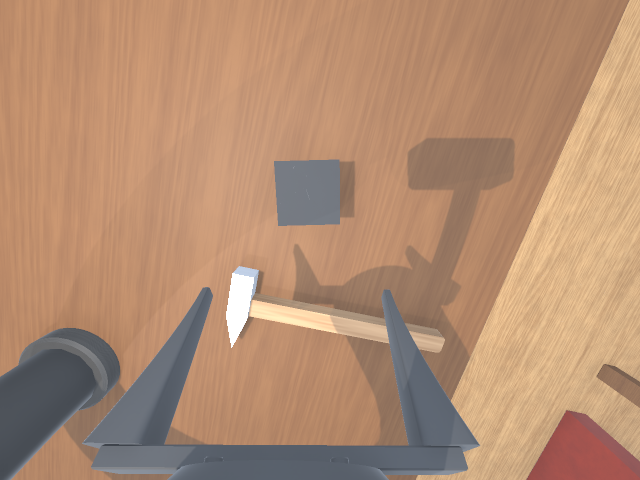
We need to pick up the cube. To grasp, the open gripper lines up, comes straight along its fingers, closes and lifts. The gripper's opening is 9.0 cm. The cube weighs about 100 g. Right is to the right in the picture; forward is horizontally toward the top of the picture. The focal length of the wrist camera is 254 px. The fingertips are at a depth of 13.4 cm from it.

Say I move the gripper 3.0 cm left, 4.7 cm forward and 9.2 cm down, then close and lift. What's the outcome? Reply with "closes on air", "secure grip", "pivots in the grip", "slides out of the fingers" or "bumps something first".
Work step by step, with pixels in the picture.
Open fingertips: (214, 190) and (322, 192)
Their height above the table: 2.7 cm
Way in: a finger hits the cube at (323, 214).
Answer: bumps something first
